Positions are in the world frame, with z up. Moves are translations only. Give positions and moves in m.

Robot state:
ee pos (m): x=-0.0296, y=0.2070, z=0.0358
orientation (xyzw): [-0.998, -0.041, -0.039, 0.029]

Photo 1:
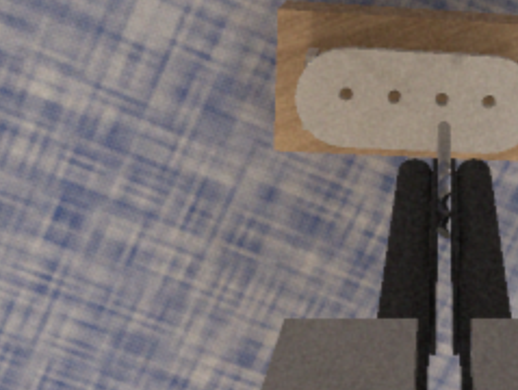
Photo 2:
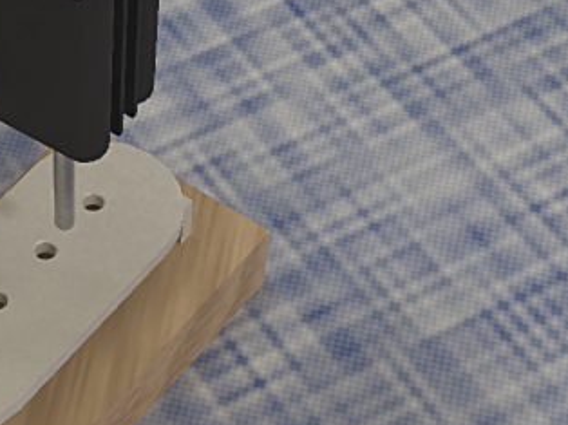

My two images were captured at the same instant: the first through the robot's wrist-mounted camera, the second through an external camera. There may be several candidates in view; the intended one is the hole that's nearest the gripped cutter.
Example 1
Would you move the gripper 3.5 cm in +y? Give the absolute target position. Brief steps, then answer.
Now at x=-0.0296, y=0.2070, z=0.0358
Move by x=0.0000, y=0.0350, z=0.0000
x: -0.0296 + 0.0000 = -0.0296
y: 0.2070 + 0.0350 = 0.2420
z: 0.0358 + 0.0000 = 0.0358
So: x=-0.0296, y=0.2420, z=0.0358
